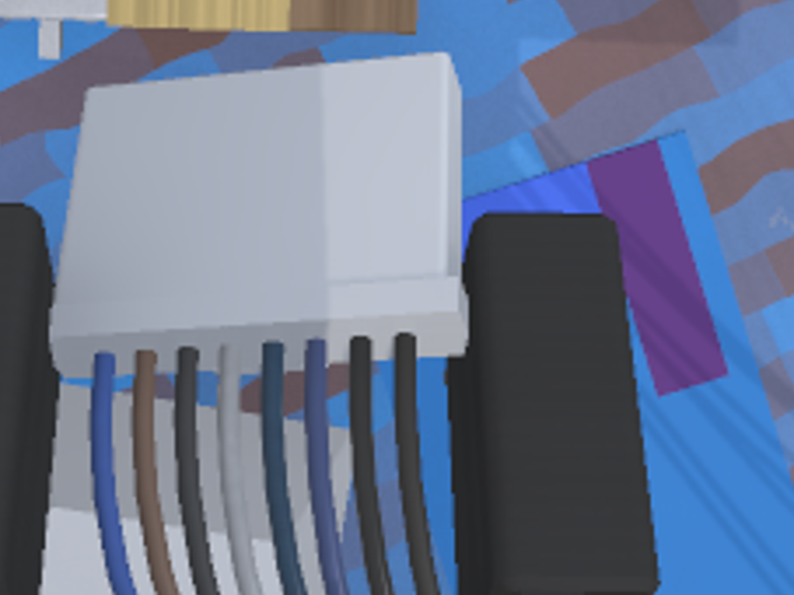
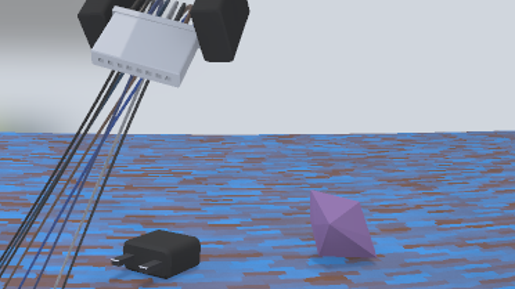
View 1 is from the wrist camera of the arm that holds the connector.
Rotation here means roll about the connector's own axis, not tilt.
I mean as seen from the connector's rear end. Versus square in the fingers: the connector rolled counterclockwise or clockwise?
counterclockwise
